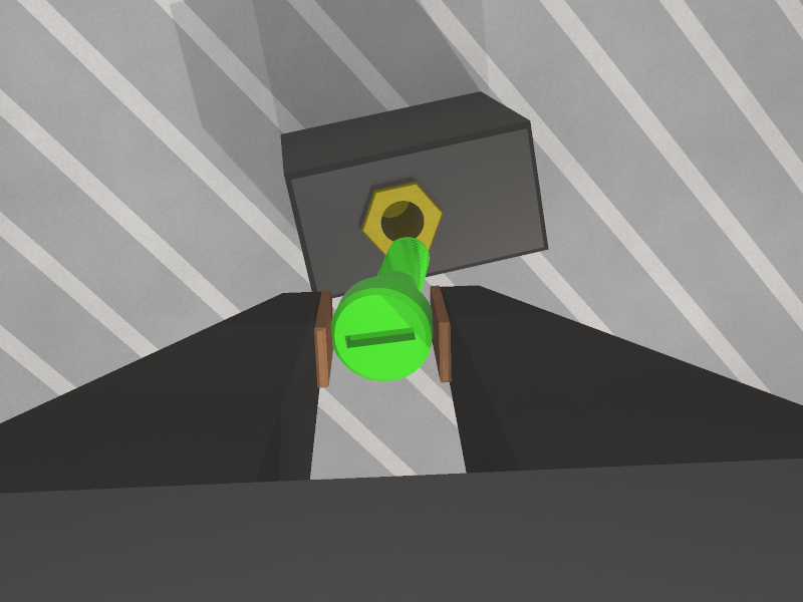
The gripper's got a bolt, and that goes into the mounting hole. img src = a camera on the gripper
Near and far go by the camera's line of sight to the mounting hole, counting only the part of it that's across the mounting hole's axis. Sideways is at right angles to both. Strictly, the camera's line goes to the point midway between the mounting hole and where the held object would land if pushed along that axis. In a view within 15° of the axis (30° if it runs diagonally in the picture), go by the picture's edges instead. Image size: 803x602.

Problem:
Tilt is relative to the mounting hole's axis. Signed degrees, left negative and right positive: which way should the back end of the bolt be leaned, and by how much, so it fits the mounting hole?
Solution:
+14.5°
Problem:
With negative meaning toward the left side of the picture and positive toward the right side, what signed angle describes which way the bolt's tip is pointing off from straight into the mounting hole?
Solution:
+14.5°
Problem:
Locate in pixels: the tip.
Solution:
x=408, y=256
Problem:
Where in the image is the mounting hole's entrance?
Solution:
x=402, y=222
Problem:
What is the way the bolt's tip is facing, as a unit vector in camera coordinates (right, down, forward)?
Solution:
[0.12, -0.37, 0.92]
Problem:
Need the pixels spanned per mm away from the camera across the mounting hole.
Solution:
4.7
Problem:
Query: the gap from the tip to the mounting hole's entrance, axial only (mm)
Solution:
24 mm
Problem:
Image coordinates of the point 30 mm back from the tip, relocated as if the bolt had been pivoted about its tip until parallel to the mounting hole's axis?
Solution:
x=436, y=313
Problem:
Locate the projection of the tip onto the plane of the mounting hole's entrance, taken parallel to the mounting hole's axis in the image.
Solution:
x=392, y=222
